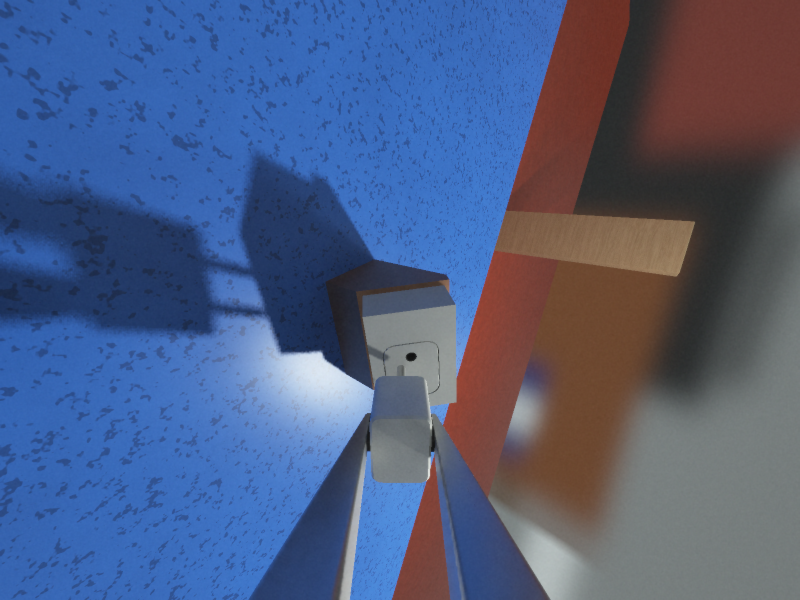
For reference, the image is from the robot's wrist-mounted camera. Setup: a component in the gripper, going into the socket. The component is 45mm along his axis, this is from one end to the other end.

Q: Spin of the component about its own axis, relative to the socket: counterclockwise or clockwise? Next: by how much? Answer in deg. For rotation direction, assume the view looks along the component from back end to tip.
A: clockwise, 6°
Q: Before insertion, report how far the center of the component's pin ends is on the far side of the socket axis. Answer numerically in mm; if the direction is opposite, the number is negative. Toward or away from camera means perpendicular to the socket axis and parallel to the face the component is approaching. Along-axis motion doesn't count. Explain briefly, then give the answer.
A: Tip at [401, 383], socket at [412, 371]
Gap along the axis ≈ 3.4 mm
Pushed straight in, it lands at [400, 379]
Its miss has a component of 5.6 px to the far side
Scale that way ≈ 1.44 px/mm
Offset = 5.6 / 1.44 = 3.9 mm
Answer: 3.9
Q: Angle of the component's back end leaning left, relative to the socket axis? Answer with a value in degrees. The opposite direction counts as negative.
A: 5
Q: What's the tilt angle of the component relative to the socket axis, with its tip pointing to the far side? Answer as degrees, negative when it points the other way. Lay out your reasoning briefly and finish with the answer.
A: If it were straight, the component would be seen about 43° from end-on
It's seen about 35° from end-on
Its back end leans 43 - 35 = 8° to the near side, so its tip points to the far side
Answer: 8
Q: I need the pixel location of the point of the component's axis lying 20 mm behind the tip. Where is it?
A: [400, 409]
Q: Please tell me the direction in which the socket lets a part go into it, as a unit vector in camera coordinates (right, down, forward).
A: [-0.11, -0.45, 0.89]
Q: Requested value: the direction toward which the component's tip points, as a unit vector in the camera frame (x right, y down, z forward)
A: [0.01, -0.33, 0.95]
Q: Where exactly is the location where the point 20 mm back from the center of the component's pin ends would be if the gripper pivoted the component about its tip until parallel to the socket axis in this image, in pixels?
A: [406, 413]
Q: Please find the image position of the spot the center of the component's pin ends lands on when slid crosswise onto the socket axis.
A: [413, 375]
